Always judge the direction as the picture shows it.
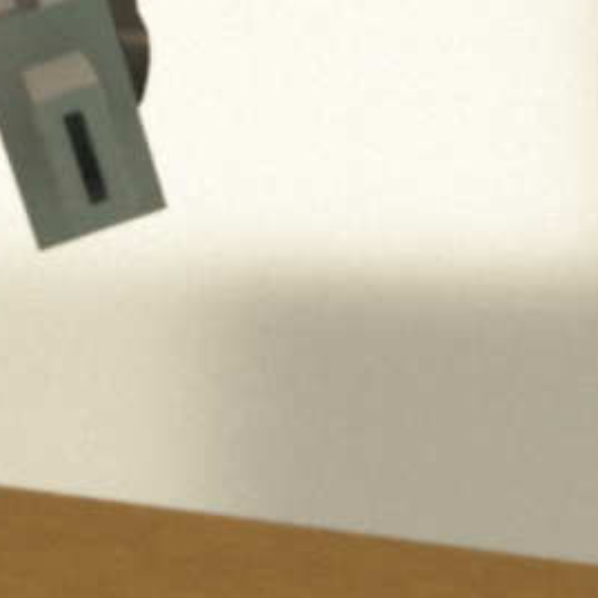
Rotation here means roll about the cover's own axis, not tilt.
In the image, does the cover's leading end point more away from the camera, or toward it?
toward
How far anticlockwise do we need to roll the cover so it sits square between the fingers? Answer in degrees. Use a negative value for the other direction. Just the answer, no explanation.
-24
